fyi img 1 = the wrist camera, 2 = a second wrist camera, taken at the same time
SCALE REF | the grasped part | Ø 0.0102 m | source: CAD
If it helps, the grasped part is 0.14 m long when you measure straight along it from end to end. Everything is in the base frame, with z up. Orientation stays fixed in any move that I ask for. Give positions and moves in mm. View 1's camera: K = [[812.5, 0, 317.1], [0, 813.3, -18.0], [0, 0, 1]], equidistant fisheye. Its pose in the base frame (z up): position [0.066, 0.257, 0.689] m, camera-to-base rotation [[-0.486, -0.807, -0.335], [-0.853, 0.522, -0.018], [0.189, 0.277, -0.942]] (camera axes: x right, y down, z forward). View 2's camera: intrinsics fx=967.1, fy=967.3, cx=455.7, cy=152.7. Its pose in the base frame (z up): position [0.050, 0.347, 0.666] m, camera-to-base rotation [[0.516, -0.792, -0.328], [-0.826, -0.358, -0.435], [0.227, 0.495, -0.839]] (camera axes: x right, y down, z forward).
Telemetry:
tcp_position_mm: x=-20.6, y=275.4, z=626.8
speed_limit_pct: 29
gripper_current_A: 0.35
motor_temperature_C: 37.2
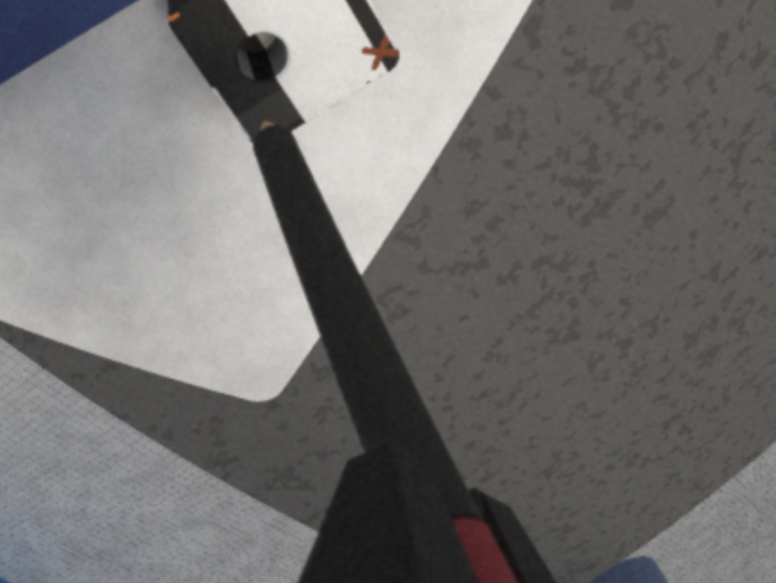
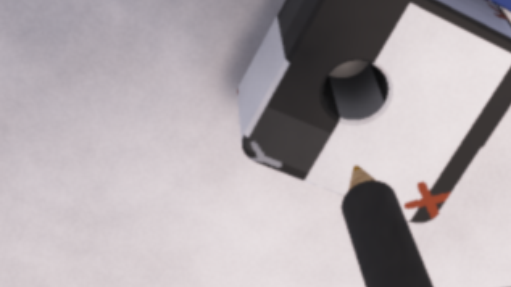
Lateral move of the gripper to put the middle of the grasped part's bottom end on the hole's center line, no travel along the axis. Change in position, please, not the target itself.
x=1.0, y=-5.1, z=0.0
